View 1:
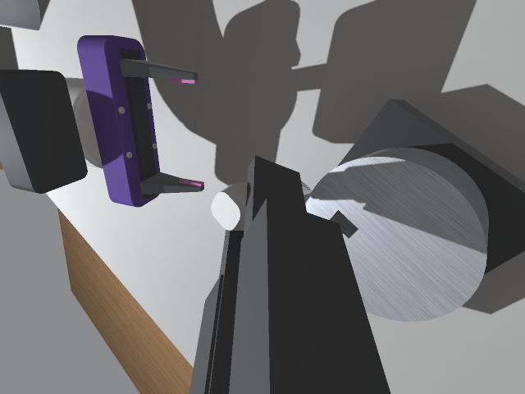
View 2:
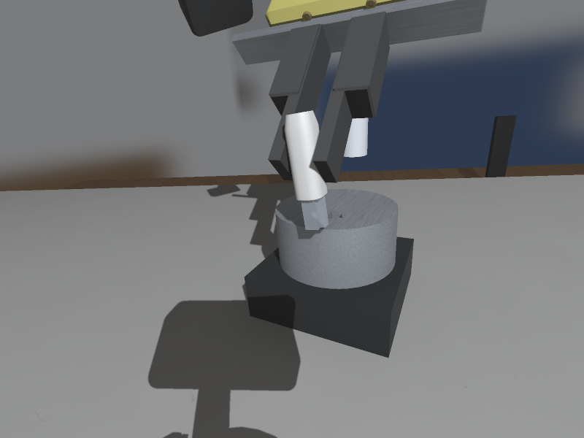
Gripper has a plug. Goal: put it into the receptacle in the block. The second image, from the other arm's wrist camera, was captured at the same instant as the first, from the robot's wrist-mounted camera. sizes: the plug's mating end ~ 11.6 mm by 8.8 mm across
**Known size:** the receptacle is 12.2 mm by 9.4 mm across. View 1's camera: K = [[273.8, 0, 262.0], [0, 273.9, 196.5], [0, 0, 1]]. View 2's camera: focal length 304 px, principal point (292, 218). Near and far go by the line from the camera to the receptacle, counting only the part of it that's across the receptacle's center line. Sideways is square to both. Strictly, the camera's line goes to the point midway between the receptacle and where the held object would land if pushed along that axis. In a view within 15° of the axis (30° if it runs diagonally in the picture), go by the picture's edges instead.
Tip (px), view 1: (301, 188)
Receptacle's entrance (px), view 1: (343, 224)
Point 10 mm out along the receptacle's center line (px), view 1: (334, 231)
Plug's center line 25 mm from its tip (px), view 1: (272, 197)
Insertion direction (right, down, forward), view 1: [0.63, -0.24, 0.74]
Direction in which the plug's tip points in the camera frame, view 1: [0.58, -0.16, 0.80]
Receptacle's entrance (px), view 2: (334, 215)
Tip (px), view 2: (316, 225)
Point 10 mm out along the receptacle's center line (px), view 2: (334, 198)
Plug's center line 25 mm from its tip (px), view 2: (308, 176)
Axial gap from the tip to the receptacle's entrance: 3.4 mm
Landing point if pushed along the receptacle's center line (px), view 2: (316, 232)
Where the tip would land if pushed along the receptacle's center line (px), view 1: (305, 187)
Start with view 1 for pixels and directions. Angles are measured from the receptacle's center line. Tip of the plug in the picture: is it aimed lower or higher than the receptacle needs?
lower
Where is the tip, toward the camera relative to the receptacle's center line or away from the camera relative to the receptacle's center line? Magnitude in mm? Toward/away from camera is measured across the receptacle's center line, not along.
7.6 mm away
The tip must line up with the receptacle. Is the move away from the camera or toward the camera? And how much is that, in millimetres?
7.6 mm toward
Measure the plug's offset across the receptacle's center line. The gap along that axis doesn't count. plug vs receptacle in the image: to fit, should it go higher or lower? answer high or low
low
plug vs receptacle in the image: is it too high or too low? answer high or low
high
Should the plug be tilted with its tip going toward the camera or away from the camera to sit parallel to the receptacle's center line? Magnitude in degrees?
6° toward
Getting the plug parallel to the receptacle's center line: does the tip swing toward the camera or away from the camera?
Toward
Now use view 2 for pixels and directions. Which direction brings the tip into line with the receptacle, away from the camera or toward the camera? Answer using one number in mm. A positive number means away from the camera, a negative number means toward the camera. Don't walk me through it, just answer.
23.3
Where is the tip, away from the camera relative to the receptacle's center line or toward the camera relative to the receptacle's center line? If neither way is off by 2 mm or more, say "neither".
Toward
